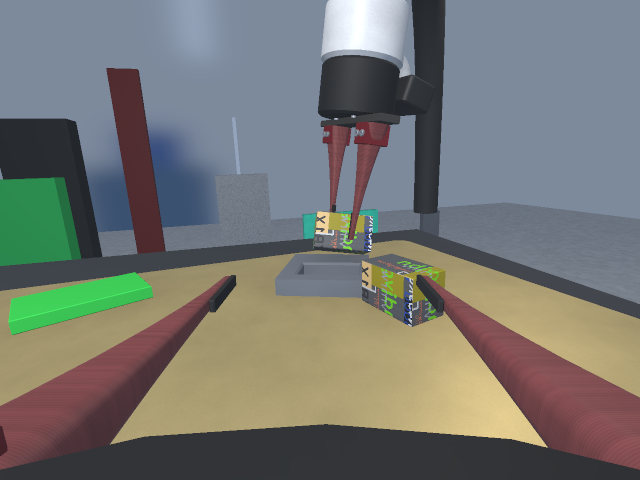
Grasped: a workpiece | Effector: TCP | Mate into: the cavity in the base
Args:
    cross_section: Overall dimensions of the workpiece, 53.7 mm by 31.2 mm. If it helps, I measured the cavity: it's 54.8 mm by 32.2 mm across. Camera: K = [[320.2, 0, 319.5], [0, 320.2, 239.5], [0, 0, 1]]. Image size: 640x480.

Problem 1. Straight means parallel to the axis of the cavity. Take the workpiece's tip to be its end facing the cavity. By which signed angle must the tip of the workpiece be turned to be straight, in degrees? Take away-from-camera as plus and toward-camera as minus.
+21°
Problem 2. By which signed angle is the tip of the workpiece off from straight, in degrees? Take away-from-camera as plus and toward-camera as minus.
-21°
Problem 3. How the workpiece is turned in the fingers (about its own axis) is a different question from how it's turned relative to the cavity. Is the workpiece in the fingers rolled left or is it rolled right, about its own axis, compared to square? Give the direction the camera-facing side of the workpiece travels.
Left
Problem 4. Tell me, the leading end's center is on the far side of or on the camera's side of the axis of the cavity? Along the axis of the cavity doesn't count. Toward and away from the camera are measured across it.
Far side
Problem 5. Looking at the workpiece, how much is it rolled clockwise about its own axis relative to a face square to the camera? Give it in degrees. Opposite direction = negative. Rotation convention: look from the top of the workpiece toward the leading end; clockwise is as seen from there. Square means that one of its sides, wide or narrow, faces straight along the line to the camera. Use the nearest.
-8
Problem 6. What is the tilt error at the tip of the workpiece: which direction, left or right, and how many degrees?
Left, 6°
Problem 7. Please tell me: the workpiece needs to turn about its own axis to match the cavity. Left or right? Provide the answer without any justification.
Left
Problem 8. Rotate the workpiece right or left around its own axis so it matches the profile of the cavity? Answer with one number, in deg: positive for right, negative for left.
-13
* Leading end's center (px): [340, 250]
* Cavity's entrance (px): [329, 268]
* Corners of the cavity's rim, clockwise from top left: [303, 262], [359, 263], [358, 274], [296, 273]
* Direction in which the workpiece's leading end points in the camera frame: [-0.08, 0.99, -0.13]
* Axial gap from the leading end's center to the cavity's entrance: 10.3 mm
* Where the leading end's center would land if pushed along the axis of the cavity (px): [340, 260]
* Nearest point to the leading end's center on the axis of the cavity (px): [328, 257]
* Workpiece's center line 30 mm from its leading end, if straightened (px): [339, 221]
